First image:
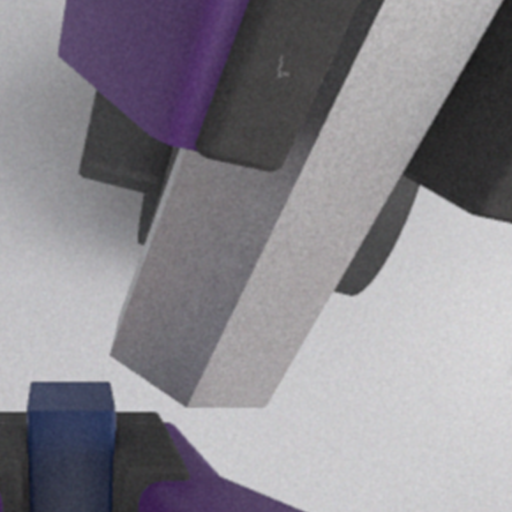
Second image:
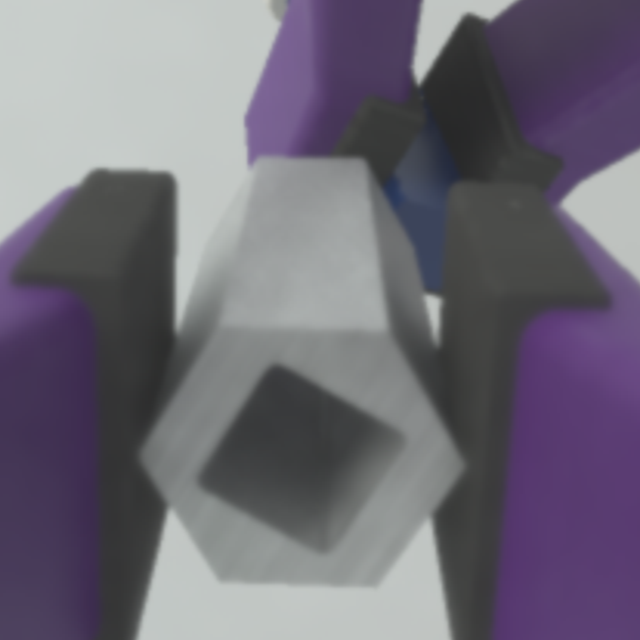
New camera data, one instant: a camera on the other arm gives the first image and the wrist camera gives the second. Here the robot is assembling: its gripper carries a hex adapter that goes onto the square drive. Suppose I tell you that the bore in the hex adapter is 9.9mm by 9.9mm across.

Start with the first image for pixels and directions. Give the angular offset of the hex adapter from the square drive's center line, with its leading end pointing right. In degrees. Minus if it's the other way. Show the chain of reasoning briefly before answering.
Leading end at [187, 360]
10 mm back along its center line: [225, 279]
If it were straight, that would be at [195, 269]
The difference has a component of 28.7 px right
At about 9.81 px/mm, that's 28.7 / 9.81 = 2.9 mm
Its rear end leans asin(2.9 / 10) = 17° that way, so its leading end points left
So: -17
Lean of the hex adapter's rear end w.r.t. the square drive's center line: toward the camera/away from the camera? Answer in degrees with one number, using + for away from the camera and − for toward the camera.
-13
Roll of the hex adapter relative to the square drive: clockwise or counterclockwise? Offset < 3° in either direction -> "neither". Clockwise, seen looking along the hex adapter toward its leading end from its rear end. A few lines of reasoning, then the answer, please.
Across its leading end, its midline runs from [113, 335] to [261, 385]
Matched to the square drive, that would run from [113, 341] to [259, 379]
So it's rolled about 8° clockwise
So: clockwise
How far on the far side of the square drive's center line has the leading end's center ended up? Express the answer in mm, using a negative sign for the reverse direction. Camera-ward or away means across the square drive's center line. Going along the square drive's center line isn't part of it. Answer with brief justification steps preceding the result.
The first image: leading end at [187, 360], square drive at [70, 395]
The second image: leading end at [309, 244], square drive at [422, 246]
Let g be the gap along the axis, d the offset away from the first image's camera, and s the offset to the right in the first image
s ≈ 12.8 mm
In the first image it looks 3.8 mm out along the axis: 0.94 g + 0.35 d - 0.03 s = 3.8
In the second image it looks -10.2 mm across the axis (right is positive): -0.76 d - 0.65 s = -10.2
Solving: g = 3.5 mm, d = 2.5 mm
So: 2.5
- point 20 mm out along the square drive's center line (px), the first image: [71, 205]
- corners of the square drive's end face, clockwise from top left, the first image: [30, 381], [110, 380], [116, 410], [26, 410]
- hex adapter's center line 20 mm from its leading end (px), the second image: [306, 322]
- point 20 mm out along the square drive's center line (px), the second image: [473, 383]
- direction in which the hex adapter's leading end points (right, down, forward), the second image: [0.04, -0.27, 0.96]
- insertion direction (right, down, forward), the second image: [-0.12, -0.57, 0.81]
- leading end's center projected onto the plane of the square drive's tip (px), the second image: [304, 222]
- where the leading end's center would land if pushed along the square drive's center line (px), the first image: [185, 391]
